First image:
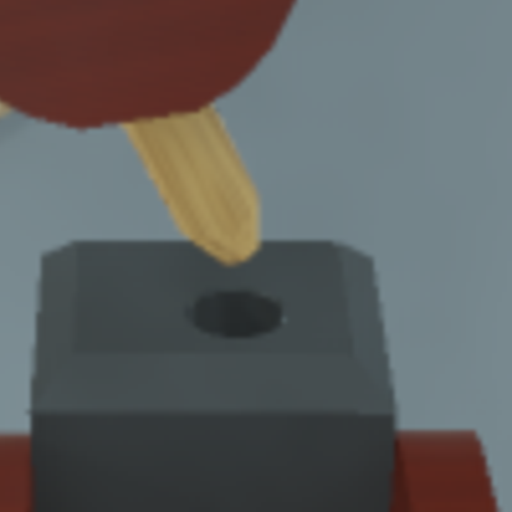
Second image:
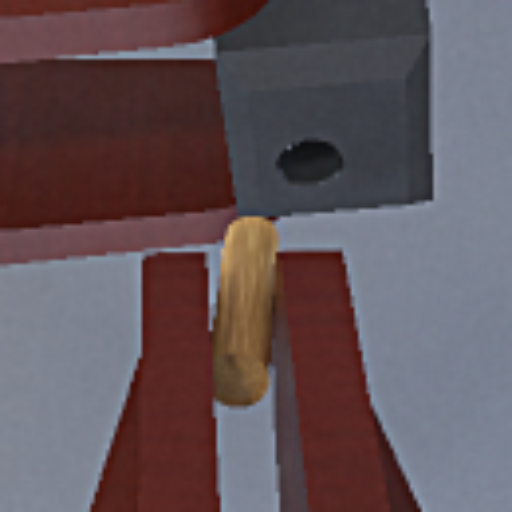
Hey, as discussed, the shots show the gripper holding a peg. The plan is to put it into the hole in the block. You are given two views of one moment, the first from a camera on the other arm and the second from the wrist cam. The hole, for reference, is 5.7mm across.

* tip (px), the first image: x=239, y=251
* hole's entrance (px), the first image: x=235, y=311
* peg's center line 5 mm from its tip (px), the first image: x=201, y=178
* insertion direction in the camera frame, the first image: [-0.04, 0.78, 0.63]
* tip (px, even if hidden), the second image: x=254, y=228
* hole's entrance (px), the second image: x=310, y=163
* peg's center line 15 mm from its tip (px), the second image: x=245, y=304
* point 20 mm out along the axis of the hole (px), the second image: x=325, y=343
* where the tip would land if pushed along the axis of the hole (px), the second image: x=250, y=168
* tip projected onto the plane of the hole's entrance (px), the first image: x=237, y=358

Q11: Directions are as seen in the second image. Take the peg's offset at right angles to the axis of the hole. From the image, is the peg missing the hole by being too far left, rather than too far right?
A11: Yes

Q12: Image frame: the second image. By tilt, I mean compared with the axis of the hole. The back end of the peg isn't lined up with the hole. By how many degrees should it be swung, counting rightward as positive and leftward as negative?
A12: +3°

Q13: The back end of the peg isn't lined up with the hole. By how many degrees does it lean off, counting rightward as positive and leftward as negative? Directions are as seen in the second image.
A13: -3°

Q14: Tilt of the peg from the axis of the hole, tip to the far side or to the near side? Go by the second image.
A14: far side

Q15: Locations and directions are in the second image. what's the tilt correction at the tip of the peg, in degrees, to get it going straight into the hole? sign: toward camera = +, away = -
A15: +26°
